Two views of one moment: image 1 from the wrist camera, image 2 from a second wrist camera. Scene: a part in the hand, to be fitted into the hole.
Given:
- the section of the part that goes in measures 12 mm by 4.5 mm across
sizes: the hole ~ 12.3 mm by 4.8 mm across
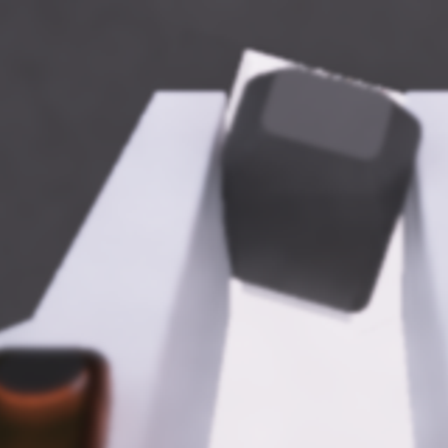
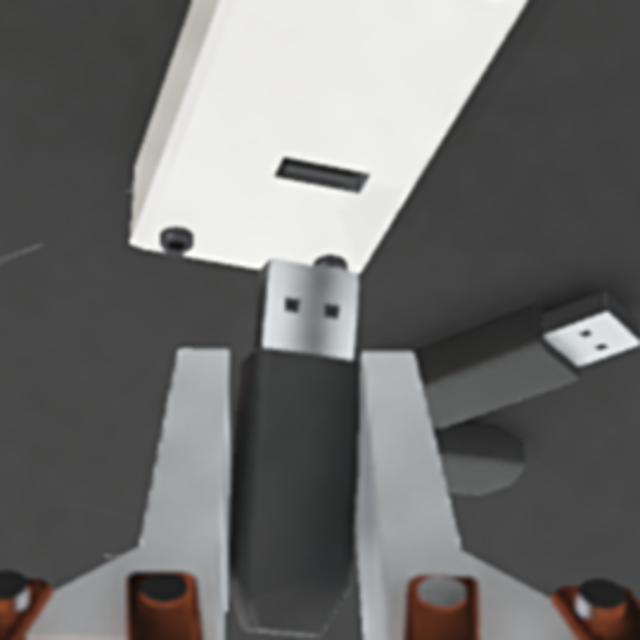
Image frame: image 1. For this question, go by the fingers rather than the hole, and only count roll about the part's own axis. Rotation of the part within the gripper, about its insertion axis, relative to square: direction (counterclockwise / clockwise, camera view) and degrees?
clockwise, 15°
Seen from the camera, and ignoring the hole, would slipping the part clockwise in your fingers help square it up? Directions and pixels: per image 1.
No
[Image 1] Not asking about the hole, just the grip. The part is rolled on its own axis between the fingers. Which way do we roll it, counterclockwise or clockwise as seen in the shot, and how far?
Counterclockwise, 15°
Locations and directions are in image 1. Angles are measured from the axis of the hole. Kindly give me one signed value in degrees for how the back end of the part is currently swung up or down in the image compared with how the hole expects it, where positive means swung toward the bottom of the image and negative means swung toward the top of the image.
-17°
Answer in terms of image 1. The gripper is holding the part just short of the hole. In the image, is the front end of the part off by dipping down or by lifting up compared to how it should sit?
down
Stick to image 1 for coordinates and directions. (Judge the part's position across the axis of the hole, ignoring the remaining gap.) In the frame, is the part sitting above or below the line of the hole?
Below
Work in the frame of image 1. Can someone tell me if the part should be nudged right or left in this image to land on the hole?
It should be nudged left.
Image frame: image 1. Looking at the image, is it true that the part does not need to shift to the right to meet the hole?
Yes
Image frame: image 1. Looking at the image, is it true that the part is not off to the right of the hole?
No
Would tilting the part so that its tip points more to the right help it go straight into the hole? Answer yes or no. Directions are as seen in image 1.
yes
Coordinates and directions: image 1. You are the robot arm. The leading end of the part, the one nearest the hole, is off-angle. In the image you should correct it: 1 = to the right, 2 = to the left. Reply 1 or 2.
1
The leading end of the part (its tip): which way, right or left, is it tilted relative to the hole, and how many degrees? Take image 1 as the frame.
Left, 4°
